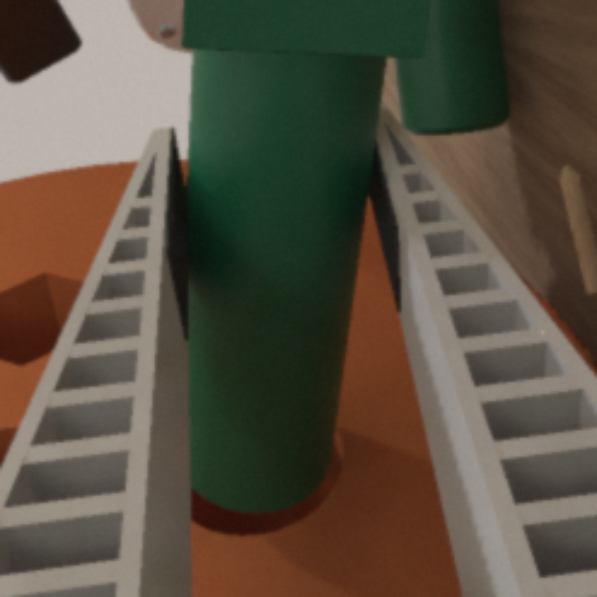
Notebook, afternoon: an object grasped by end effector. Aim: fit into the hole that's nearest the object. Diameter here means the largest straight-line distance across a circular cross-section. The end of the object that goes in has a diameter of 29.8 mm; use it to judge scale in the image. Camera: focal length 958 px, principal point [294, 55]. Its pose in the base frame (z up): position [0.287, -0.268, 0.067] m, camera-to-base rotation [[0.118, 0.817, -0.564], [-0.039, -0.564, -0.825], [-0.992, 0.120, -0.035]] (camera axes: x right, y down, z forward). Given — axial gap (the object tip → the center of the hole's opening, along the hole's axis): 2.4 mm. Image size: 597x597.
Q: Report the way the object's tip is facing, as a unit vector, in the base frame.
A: [0.49, -0.85, 0.18]

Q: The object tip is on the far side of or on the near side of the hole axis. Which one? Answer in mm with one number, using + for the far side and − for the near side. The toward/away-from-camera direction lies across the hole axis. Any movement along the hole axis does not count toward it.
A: -1

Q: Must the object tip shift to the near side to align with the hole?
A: No

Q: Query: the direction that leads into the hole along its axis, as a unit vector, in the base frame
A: [0.51, -0.86, 0.00]

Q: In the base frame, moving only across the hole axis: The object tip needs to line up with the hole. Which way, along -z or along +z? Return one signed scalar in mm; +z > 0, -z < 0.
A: 0

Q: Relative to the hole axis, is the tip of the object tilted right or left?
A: Left

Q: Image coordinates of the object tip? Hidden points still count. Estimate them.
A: [253, 453]

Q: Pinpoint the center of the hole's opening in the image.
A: [254, 456]

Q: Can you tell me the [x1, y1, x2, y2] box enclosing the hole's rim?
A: [165, 390, 343, 535]

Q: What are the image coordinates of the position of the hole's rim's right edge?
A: [341, 439]

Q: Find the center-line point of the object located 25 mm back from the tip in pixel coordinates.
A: [262, 352]

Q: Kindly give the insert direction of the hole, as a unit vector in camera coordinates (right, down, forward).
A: [0.09, 0.90, 0.43]

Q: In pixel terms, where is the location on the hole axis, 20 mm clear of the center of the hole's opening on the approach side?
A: [241, 378]

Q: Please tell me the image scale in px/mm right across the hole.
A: 5.2

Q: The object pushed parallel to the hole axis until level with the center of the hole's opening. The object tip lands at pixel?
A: [254, 462]

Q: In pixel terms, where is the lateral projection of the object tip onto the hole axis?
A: [252, 447]

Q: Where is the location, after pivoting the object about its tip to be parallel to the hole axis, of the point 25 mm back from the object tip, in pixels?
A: [237, 352]

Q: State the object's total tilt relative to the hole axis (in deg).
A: 10
